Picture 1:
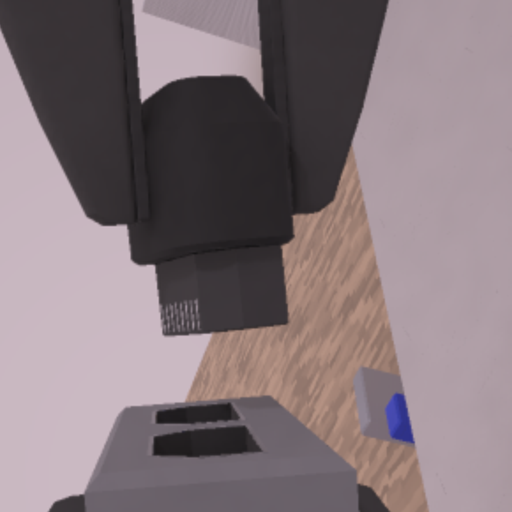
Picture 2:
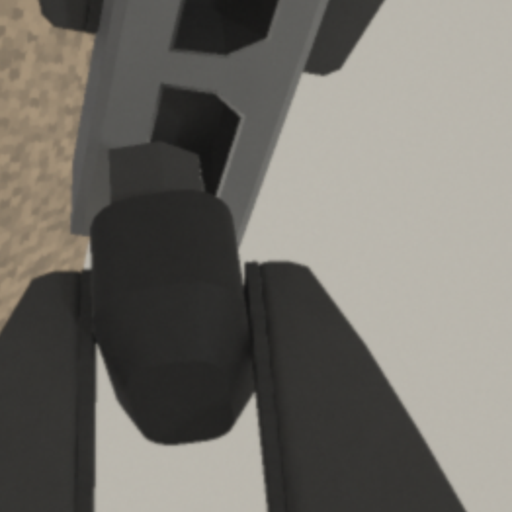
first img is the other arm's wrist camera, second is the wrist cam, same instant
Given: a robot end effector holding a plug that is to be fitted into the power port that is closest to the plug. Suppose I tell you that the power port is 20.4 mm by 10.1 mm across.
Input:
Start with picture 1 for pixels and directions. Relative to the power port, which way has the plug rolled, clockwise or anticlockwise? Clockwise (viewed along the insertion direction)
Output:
Anticlockwise

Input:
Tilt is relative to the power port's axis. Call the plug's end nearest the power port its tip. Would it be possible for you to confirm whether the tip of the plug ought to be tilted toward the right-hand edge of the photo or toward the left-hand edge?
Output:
It ought to be tilted toward the left-hand edge.

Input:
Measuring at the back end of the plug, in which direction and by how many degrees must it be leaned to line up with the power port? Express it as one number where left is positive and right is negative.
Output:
-2°

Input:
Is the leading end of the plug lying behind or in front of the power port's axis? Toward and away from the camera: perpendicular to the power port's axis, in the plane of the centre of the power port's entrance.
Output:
In front

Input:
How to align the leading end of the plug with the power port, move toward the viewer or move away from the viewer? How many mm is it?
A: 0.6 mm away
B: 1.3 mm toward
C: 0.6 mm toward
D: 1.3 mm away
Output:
D
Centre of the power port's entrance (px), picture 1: [195, 414]
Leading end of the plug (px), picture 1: [218, 331]
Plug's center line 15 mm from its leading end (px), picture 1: [205, 206]
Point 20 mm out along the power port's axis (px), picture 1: [182, 252]
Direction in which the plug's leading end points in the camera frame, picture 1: [0.11, 0.98, 0.16]
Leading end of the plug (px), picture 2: [164, 201]
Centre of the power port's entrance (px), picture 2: [188, 154]
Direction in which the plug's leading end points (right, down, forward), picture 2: [-0.05, -0.76, 0.65]
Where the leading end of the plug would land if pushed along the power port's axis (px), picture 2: [162, 142]
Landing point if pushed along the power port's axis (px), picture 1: [224, 413]

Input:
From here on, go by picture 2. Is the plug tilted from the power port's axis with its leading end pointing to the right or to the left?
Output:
Left

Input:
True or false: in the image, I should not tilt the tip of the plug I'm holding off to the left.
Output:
True

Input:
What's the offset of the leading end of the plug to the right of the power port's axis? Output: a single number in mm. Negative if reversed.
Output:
-3.1

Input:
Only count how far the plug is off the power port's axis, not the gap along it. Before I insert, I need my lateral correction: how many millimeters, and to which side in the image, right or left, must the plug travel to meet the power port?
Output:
3.1 mm, right
